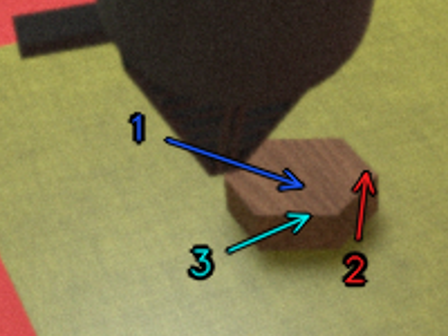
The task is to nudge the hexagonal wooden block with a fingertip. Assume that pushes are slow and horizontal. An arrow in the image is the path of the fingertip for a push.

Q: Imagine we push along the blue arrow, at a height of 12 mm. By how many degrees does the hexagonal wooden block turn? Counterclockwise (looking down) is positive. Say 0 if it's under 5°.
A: 0
